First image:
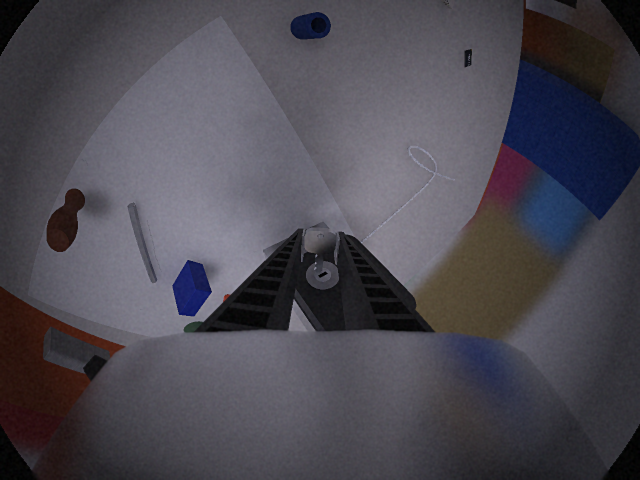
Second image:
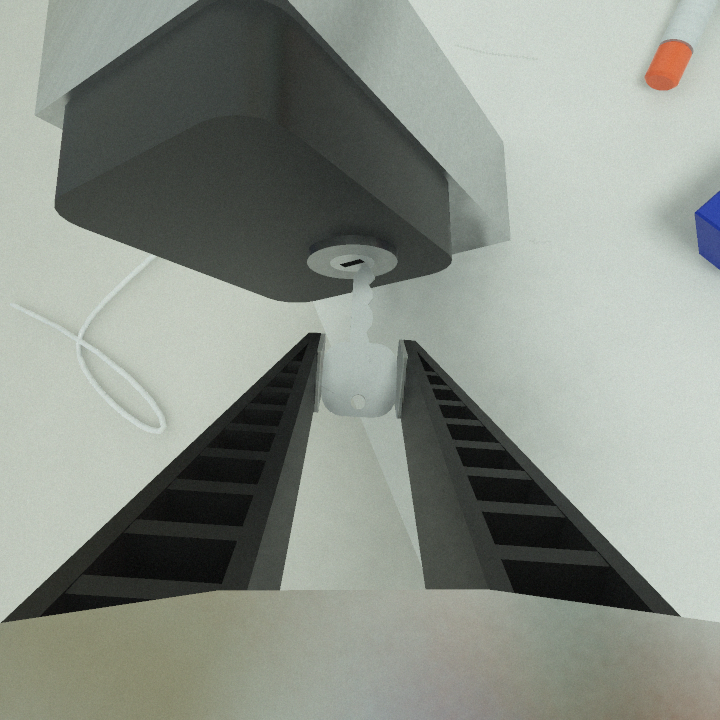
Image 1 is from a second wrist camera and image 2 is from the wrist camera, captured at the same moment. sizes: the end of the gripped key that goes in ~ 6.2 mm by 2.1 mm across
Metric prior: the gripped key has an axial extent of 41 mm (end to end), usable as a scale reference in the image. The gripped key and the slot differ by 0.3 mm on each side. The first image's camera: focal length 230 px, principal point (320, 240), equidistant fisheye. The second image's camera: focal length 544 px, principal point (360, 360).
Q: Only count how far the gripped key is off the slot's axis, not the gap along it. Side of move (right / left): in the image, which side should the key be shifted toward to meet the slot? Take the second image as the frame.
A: Left

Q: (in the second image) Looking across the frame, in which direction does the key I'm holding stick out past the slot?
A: To the right.

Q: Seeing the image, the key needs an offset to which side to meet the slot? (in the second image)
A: The left

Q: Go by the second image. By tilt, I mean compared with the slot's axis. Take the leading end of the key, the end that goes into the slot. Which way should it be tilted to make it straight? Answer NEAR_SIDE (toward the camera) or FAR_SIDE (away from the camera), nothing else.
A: FAR_SIDE

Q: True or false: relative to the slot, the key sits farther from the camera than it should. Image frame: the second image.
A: True

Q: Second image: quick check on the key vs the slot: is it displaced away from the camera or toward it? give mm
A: away from the camera, 3 mm

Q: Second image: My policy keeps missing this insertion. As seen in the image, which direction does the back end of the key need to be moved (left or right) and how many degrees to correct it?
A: Right, 4 degrees

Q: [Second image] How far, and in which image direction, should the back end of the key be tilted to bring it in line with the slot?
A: 4° to the right

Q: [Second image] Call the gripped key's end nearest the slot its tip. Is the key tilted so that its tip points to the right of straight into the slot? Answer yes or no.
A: yes
